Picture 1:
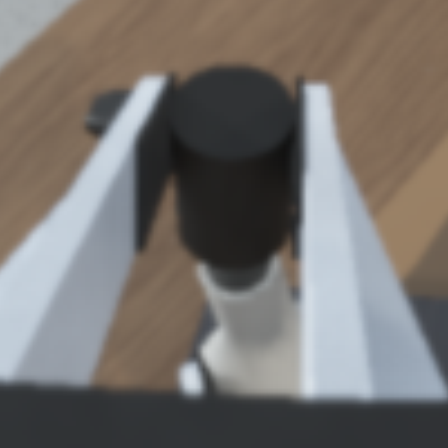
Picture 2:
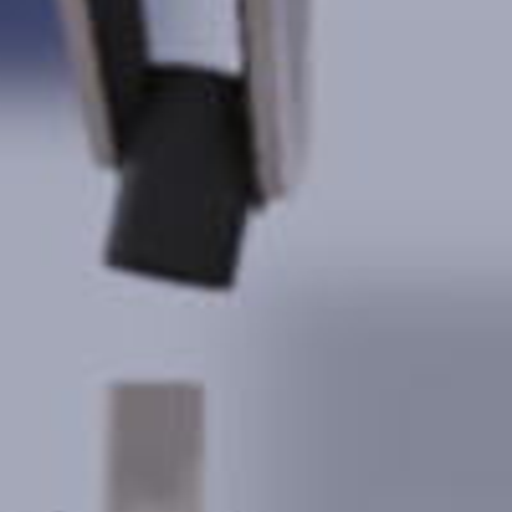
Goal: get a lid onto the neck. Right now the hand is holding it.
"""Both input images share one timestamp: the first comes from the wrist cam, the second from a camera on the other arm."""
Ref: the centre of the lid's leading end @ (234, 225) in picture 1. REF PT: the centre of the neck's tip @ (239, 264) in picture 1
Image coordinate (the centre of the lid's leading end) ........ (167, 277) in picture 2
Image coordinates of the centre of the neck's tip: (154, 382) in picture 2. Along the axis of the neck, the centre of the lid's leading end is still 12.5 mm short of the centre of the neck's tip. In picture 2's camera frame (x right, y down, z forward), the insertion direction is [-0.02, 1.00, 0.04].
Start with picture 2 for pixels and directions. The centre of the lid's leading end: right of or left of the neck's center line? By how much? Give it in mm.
Right, 1 mm
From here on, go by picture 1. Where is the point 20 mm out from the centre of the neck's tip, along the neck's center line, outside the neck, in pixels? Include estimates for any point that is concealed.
(211, 185)
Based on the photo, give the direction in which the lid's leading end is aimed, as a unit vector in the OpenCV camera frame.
[-0.04, 0.68, 0.73]
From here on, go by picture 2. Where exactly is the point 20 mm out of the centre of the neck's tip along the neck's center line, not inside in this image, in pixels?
(158, 218)
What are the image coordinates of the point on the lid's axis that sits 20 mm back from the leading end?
(201, 117)
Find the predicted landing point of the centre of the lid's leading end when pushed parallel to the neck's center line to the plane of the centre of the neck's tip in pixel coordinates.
(164, 382)
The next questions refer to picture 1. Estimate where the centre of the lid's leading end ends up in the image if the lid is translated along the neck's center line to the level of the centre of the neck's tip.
(250, 273)
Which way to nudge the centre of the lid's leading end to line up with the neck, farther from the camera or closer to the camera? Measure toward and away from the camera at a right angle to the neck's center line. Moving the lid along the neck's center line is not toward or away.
Farther
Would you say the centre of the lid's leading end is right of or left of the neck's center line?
Right
